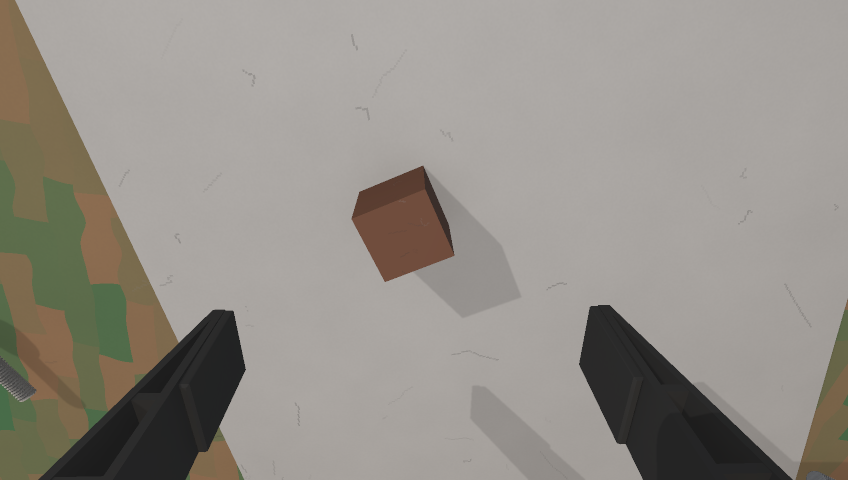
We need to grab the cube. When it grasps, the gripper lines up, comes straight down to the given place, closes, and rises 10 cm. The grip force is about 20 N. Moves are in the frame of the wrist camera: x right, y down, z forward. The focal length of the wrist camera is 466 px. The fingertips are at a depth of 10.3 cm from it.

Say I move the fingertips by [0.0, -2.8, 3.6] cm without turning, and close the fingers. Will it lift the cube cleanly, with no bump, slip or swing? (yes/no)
yes

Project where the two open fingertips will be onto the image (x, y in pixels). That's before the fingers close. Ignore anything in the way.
[288, 218] and [542, 216]

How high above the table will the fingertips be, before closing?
0.9 cm

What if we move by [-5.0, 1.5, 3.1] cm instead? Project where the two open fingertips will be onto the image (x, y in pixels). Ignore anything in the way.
[108, 368] and [375, 364]

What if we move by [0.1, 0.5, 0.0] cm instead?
[244, 361] and [587, 356]

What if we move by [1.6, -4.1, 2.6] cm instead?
[337, 169] and [611, 167]

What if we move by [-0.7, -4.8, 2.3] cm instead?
[246, 142] and [527, 141]

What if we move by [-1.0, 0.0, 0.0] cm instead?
[196, 340] and [539, 335]

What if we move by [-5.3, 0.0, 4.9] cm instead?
[136, 307] and [371, 305]

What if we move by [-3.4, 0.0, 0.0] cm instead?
[88, 340] and [433, 335]
